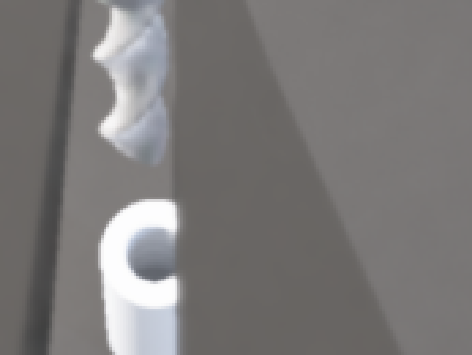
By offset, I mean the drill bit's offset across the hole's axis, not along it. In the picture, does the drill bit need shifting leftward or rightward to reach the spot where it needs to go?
It needs shifting rightward.
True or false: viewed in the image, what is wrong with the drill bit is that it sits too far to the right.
False
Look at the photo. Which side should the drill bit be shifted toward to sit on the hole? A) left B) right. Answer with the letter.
B
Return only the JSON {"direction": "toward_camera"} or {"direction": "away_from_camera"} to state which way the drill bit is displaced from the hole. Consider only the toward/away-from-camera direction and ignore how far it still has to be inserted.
{"direction": "away_from_camera"}
